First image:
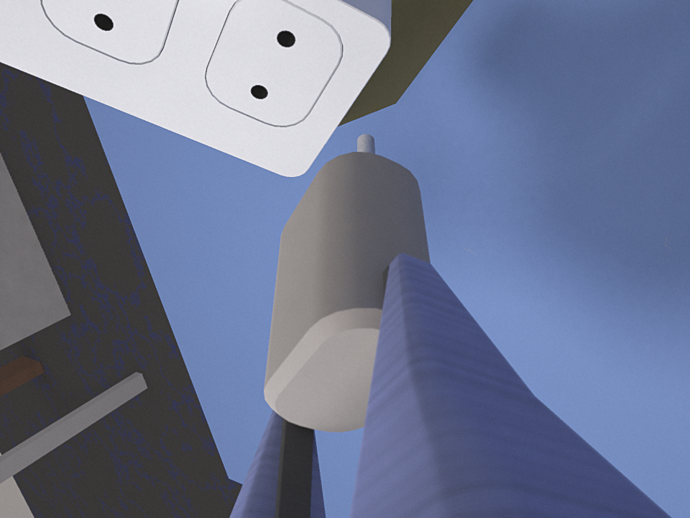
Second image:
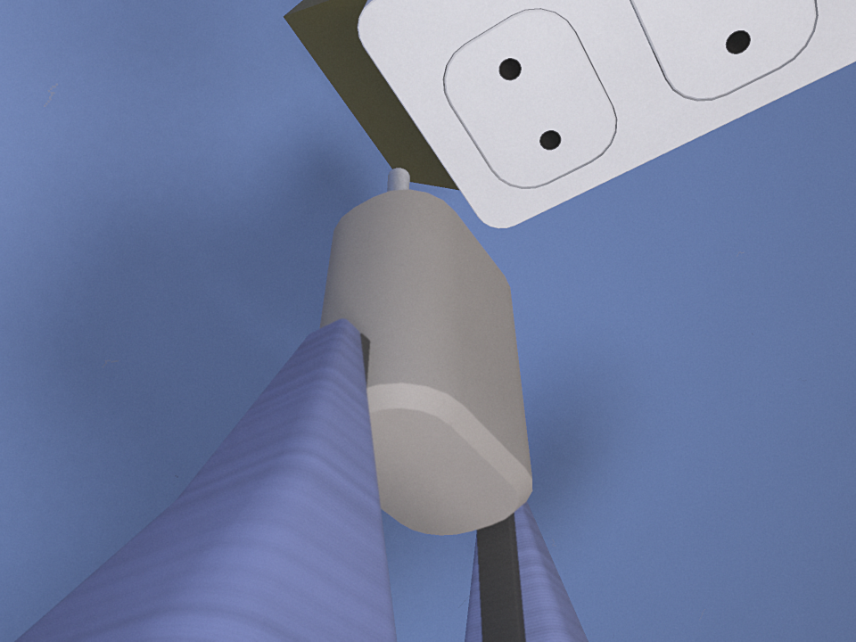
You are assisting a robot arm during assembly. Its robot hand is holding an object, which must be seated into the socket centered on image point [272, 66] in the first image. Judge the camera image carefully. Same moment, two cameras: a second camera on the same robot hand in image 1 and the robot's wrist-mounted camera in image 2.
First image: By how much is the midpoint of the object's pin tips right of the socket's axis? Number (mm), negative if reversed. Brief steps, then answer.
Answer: Tip at (347, 167), socket at (272, 66)
Gap along the axis ≈ 24.5 mm
Pushed straight in, it lands at (352, 107)
Its miss has a component of 85.0 px right
Scale that way ≈ 3.64 px/mm
Offset = 85.0 / 3.64 = 23.4 mm
Final answer: 23.4
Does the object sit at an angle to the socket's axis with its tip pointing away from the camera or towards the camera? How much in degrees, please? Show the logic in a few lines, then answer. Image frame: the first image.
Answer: If it were straight, the object would be seen about 44° from end-on
It's seen about 37° from end-on
Its back end leans 44 - 37 = 7° towards the camera, so its tip points away from the camera
Final answer: 7° away
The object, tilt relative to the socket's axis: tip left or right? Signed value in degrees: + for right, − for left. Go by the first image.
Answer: -2
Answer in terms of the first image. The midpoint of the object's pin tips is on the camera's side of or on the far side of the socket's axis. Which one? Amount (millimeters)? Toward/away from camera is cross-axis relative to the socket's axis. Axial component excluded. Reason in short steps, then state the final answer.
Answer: The first image: tip at (347, 167), socket at (272, 66)
The second image: tip at (424, 207), socket at (530, 105)
Let g be the gap along the axis, d the offset away from the first image's camera, and s the offset to the right in the first image
s ≈ 23.4 mm
In the first image it looks 19.3 mm out along the axis: 0.59 g + 0.8 d - 0.09 s = 19.3
In the second image it looks 18.3 mm out along the axis: 0.39 g - 0.67 d + 0.63 s = 18.3
Solving: g = 24.3 mm, d = 8.8 mm
Final answer: 8.8 mm to the far side
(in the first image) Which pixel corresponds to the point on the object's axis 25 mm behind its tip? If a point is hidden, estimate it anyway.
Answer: (348, 233)
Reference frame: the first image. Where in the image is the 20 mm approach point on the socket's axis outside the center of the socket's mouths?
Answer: (261, 114)
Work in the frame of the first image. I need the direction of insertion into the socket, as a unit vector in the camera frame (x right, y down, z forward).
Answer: [0.06, -0.79, 0.61]
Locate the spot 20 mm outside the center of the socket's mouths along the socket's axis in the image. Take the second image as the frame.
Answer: (533, 145)
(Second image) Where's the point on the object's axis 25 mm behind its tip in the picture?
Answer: (424, 289)
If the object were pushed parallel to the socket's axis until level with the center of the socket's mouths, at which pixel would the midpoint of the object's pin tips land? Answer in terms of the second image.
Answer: (433, 154)
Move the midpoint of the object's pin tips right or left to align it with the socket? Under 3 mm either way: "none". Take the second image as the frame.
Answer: right
